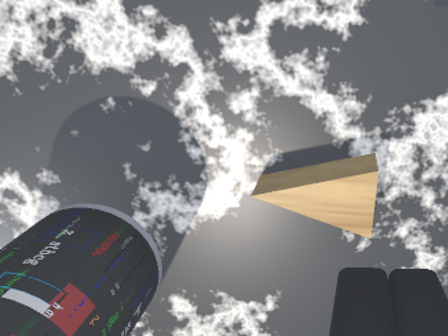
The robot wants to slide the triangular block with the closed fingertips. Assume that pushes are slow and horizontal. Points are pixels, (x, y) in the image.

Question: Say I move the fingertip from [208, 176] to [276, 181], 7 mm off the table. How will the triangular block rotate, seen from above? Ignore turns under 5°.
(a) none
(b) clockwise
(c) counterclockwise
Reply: a
